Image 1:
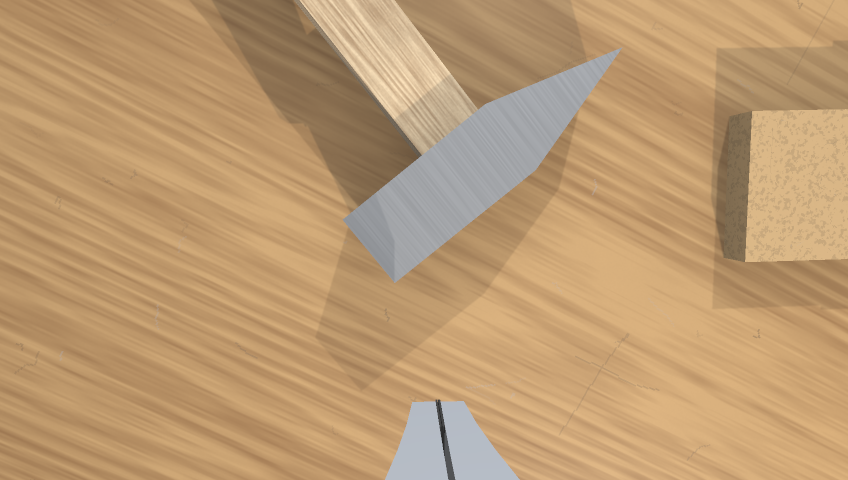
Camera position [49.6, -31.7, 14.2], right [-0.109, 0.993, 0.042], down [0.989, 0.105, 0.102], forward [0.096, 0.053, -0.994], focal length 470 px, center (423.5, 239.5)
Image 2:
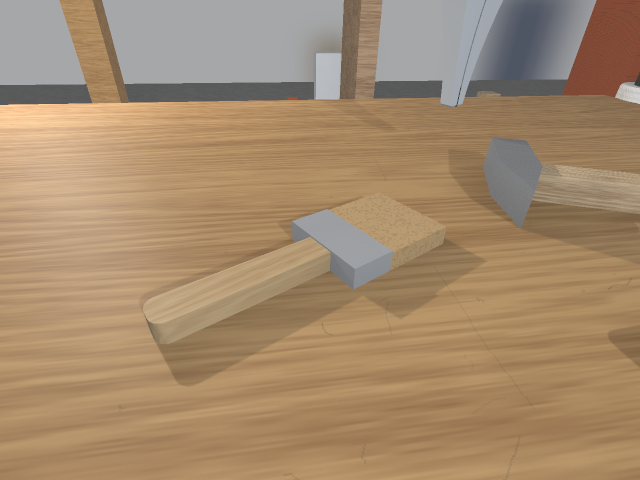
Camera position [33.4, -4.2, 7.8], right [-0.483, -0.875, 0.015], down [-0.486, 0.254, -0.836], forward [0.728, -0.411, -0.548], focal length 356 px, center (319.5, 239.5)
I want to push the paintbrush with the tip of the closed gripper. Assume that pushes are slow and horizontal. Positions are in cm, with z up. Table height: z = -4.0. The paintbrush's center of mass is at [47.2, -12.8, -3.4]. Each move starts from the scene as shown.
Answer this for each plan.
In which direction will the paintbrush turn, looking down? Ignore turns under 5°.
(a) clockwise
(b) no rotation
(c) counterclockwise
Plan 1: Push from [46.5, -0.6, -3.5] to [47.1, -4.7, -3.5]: b
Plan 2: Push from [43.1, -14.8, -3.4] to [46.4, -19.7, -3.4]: c
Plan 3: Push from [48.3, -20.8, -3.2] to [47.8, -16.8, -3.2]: b
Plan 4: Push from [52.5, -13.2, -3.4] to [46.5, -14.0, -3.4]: a
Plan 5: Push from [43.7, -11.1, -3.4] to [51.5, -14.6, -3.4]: a
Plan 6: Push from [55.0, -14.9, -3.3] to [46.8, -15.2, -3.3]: a
